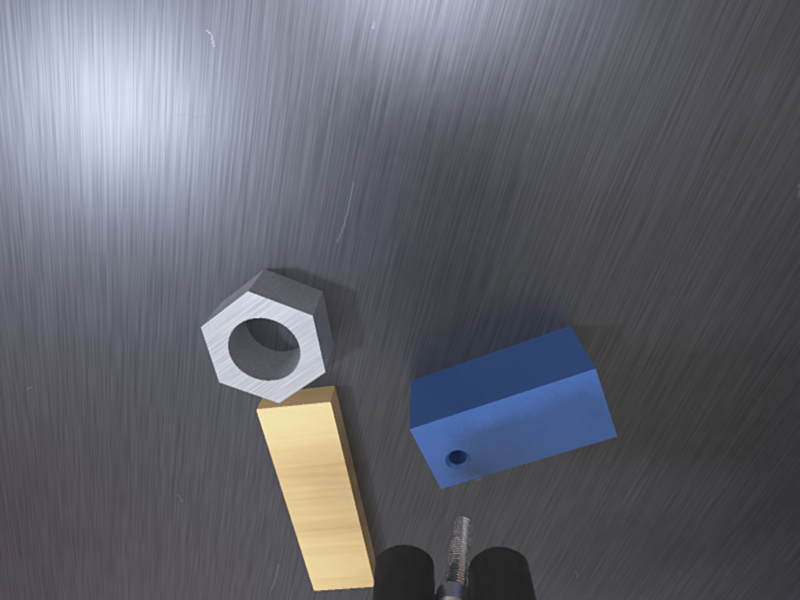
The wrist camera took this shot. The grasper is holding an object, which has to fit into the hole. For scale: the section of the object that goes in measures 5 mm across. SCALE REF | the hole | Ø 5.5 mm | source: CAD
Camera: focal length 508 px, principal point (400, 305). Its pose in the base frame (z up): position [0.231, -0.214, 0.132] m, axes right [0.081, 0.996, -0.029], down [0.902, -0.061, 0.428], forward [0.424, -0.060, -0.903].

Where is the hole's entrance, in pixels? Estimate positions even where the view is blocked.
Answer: (457, 459)
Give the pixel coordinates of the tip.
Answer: (463, 524)
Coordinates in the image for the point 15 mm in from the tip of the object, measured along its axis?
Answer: (458, 561)
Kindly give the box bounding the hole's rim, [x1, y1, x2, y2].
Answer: [448, 452, 467, 466]
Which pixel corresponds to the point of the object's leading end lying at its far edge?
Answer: (463, 532)
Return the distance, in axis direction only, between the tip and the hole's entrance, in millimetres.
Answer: 20.5
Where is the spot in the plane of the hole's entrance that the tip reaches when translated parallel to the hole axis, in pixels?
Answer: (457, 468)
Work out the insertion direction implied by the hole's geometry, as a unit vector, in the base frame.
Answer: [0.00, 0.00, -1.00]
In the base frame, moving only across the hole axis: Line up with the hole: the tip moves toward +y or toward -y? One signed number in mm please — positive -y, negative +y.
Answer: -0.2
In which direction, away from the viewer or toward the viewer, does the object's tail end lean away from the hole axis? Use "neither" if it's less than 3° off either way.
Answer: Toward
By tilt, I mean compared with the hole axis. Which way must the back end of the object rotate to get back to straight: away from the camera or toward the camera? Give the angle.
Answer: Away from the camera, 17°
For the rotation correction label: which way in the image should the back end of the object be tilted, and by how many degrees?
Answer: Right, 8°
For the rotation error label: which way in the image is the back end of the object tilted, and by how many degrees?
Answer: Left, 8°
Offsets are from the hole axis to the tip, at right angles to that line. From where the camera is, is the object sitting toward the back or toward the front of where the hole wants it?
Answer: back
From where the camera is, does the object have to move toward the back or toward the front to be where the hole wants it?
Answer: front
